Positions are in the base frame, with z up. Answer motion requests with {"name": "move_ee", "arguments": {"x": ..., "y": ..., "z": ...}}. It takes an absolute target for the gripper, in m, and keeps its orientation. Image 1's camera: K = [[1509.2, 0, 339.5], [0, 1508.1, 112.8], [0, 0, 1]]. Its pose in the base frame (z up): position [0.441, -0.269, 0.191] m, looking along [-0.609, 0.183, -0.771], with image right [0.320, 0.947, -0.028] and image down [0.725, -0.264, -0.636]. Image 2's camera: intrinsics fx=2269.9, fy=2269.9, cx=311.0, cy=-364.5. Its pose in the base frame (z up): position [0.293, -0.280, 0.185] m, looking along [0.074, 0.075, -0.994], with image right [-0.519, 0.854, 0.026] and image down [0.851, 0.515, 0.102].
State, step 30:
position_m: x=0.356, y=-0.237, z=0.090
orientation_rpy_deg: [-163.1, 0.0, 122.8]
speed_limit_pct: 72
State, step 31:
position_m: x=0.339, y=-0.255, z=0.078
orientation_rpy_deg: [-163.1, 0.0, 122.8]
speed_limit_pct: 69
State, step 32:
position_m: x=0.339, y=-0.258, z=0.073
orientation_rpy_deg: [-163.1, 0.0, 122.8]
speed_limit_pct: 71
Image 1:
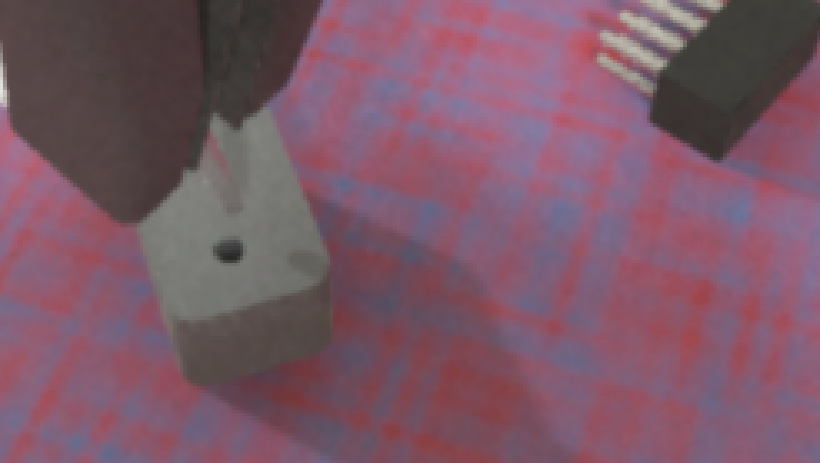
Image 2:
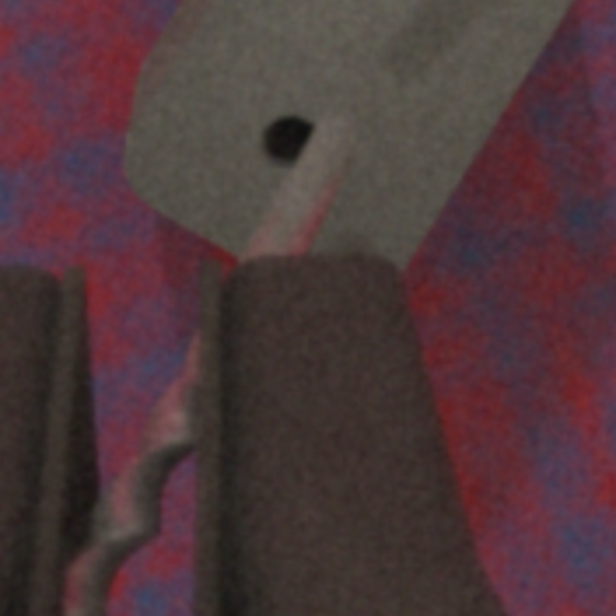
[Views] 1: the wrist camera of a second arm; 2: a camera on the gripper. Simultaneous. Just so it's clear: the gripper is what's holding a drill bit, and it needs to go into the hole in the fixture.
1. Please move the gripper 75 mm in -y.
{"name": "move_ee", "arguments": {"x": 0.339, "y": -0.333, "z": 0.073}}
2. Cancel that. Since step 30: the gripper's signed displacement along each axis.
x=-0.017, y=-0.021, z=-0.017
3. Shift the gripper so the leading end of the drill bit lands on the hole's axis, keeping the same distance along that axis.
{"name": "move_ee", "arguments": {"x": 0.342, "y": -0.260, "z": 0.073}}
